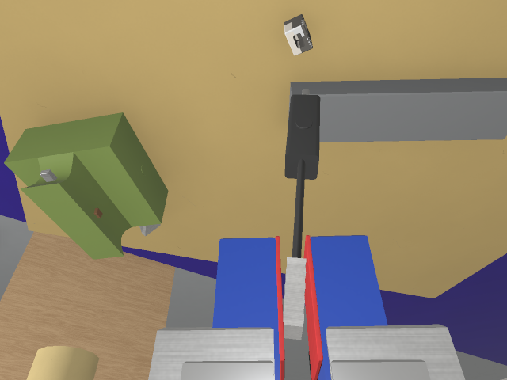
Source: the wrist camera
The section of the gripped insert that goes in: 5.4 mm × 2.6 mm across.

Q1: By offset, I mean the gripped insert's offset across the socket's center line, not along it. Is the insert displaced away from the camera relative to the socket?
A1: Yes
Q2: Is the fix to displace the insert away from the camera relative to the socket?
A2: No
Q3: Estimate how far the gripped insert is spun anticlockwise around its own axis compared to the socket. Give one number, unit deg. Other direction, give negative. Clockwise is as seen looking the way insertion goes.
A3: -22.5
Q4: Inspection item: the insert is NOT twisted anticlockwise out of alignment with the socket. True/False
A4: True
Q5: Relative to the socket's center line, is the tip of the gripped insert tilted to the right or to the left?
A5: Right
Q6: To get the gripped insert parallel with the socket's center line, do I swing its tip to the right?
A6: No
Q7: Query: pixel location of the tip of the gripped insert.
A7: (305, 95)
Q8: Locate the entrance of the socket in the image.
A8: (299, 41)
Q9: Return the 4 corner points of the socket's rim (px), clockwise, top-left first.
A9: (292, 36), (300, 32), (305, 46), (297, 49)
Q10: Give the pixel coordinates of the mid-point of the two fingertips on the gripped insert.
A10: (291, 255)
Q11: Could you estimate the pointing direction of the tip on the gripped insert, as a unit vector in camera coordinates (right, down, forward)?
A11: [0.12, -0.79, 0.60]
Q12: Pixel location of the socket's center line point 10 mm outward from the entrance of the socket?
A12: (301, 54)
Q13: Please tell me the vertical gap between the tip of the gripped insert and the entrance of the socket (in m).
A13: 0.0252 m
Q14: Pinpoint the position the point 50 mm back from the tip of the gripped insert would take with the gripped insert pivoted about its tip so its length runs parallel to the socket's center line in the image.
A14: (320, 201)
